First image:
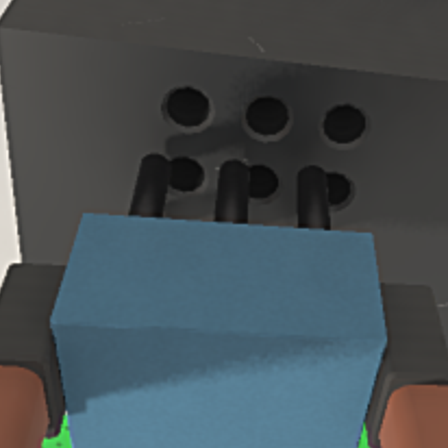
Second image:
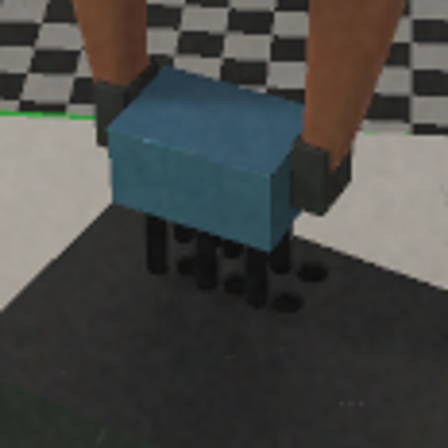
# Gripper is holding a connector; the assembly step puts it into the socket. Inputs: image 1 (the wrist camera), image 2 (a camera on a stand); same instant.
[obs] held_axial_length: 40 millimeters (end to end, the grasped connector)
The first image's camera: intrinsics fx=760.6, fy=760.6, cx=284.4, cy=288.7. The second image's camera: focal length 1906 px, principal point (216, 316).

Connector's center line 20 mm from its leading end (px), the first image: (226, 289)
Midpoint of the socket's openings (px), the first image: (262, 152)
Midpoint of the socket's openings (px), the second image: (251, 268)
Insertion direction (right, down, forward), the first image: [-0.02, -0.66, 0.75]
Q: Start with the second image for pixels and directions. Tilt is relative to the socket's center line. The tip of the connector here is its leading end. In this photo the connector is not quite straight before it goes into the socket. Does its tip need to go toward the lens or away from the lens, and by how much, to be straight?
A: Toward the lens, 1.5°
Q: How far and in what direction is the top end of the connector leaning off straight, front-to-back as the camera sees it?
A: 1.5° toward the camera
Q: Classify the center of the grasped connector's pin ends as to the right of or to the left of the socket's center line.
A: Left
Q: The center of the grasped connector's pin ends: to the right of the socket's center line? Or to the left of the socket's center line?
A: Left
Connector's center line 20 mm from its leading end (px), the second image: (217, 196)
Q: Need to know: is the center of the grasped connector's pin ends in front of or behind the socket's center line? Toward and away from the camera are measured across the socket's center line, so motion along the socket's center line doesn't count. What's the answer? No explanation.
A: In front
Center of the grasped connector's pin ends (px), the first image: (232, 203)
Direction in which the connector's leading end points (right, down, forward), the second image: [0.02, 0.74, 0.67]
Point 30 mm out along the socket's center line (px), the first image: (263, 275)
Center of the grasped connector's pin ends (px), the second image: (219, 268)
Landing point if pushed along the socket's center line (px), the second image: (219, 281)
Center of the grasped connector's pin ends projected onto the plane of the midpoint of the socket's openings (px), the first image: (233, 190)
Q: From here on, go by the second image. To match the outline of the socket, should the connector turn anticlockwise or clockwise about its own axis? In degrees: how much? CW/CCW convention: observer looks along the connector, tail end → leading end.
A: 2.5° clockwise
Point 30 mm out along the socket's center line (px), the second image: (255, 157)
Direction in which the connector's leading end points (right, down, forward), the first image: [0.00, -0.68, 0.73]
